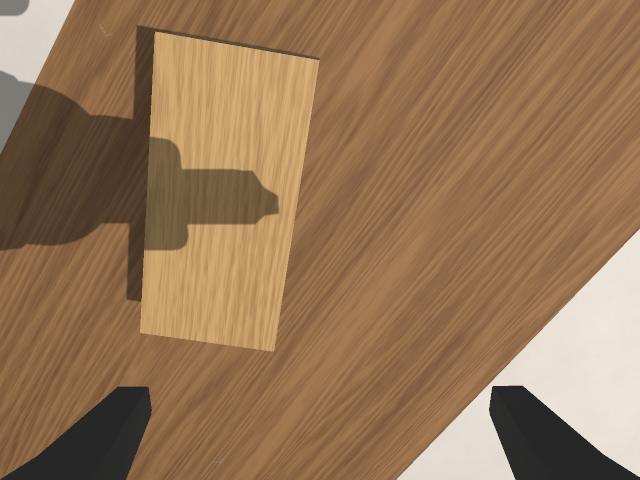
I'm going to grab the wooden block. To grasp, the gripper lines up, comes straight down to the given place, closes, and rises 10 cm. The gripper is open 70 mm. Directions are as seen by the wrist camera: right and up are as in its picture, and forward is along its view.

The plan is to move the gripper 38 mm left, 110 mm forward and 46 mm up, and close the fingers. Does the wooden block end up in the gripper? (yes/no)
yes

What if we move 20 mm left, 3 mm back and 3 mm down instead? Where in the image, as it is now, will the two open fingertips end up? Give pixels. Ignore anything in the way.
(47, 419) and (396, 418)
